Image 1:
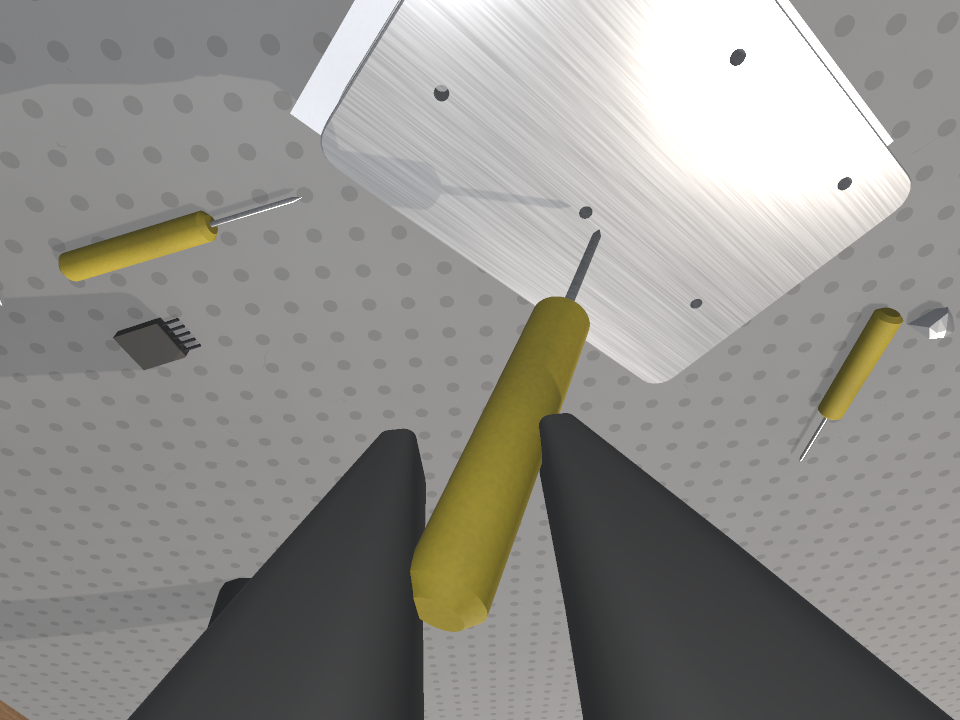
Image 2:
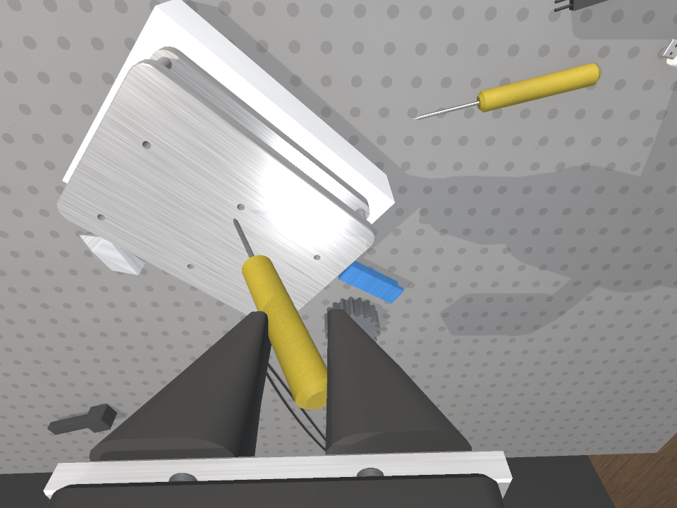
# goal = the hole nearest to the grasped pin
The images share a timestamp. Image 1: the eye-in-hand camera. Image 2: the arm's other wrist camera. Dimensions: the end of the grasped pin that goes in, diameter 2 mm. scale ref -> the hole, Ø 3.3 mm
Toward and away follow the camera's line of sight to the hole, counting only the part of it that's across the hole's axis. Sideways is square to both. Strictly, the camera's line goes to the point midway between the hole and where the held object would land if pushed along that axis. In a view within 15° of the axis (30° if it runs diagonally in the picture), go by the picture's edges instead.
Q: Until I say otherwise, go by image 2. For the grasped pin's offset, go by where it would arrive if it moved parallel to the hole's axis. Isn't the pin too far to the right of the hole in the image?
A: No

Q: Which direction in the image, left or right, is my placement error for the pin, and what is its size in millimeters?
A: Left, 1 mm

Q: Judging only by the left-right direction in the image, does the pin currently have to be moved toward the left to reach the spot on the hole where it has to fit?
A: No

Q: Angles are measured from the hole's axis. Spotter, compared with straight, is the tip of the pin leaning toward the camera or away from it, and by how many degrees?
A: Away from the camera, 9°

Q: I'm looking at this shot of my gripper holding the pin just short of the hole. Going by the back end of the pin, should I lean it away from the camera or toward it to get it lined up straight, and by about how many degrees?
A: Away from the camera, 9°

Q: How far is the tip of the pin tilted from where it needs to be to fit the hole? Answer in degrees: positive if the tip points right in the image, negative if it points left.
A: -20°
